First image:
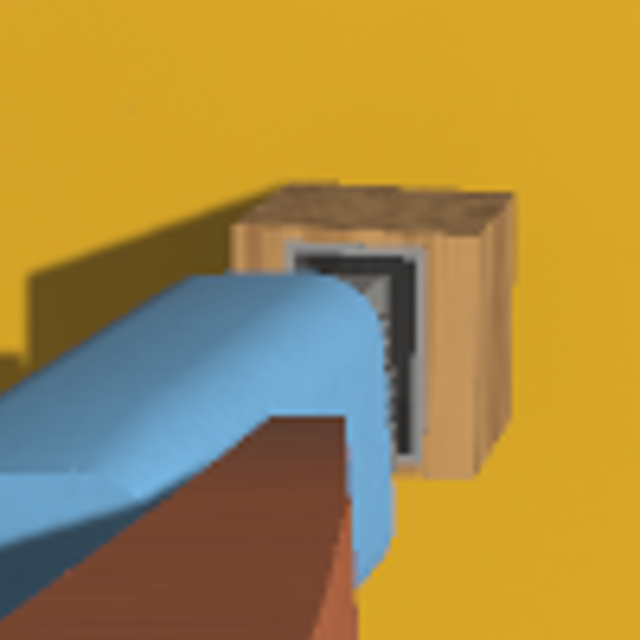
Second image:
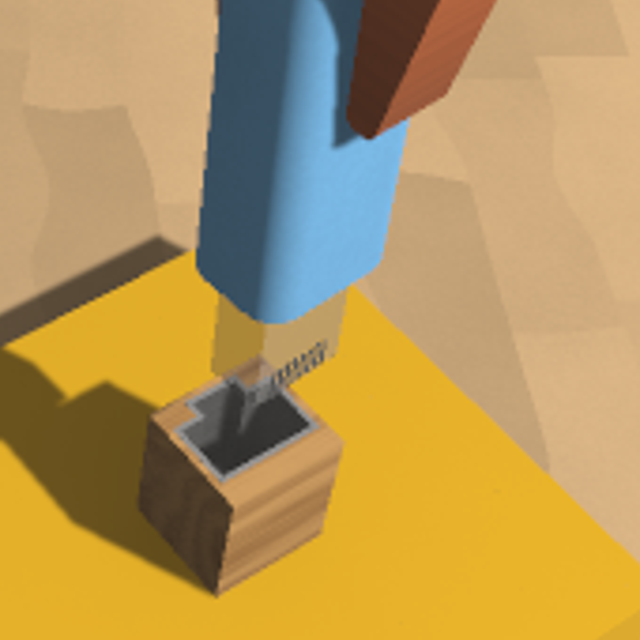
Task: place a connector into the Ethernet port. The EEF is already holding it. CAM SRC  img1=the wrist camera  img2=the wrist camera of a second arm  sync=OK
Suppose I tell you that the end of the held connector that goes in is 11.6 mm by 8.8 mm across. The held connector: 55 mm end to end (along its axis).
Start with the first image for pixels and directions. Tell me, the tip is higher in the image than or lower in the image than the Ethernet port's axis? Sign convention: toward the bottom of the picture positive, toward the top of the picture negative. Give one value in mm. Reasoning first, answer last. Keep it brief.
Tip at (336, 372), Ethernet port at (354, 353)
Gap along the axis ≈ 11.1 mm
Pushed straight in, it lands at (369, 335)
Its miss has a component of 17.8 px toward the top of the picture
Scale that way ≈ 16.12 px/mm
Offset = 17.8 / 16.12 = 1.1 mm
Answer: -1.1

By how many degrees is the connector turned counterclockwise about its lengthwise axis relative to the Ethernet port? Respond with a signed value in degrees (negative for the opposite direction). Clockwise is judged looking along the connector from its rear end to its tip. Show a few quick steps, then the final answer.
Across its tip, its midline runs from (330, 273) to (342, 470)
Matched to the Ethernet port, that would run from (337, 273) to (335, 470)
So it's rolled about 4° counterclockwise
Answer: 4
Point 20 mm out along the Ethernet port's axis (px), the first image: (290, 424)
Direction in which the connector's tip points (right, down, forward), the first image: [0.00, -0.22, 0.98]
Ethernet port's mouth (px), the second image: (246, 428)
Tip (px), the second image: (273, 363)
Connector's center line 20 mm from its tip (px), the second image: (293, 224)
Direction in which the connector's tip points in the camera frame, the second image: [-0.04, 0.64, 0.76]
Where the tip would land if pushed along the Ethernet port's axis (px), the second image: (260, 428)
